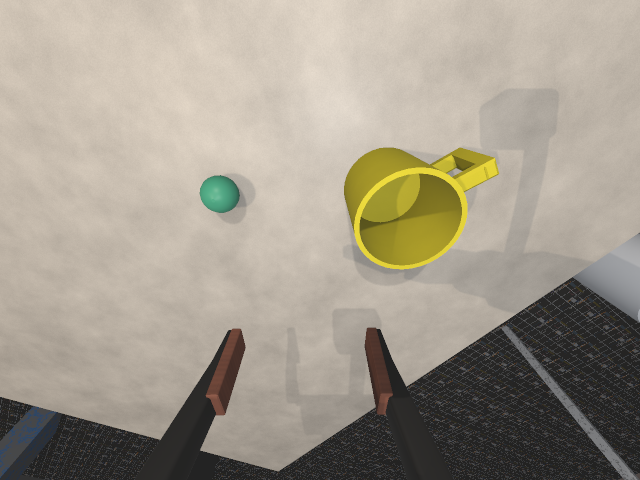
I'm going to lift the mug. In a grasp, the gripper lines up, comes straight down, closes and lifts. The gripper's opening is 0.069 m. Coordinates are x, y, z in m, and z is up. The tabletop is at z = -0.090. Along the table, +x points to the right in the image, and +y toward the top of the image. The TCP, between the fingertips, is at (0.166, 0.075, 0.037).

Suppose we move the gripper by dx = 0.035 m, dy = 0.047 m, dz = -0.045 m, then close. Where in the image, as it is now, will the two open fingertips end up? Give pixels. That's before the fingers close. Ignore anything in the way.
(306, 228) and (415, 227)

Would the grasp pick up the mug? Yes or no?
No
